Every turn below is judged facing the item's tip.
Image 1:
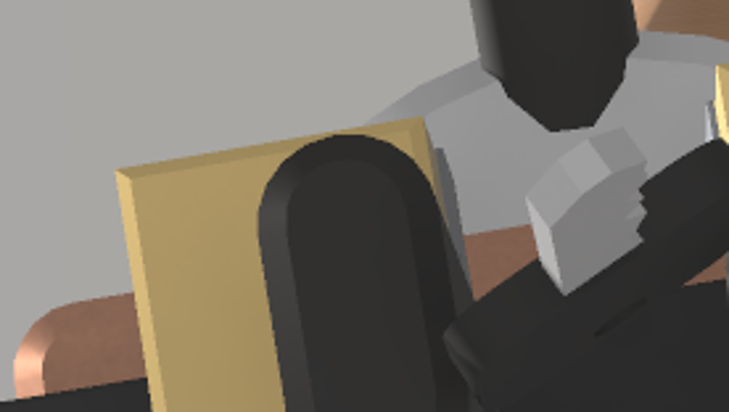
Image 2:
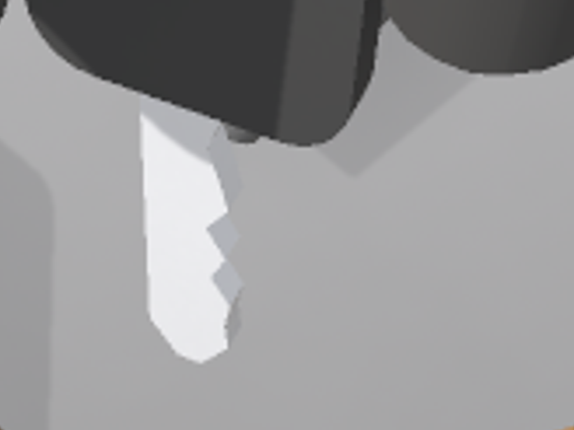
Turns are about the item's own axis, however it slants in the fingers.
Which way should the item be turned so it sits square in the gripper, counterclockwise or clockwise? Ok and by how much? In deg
26° clockwise
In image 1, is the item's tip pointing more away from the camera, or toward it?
toward
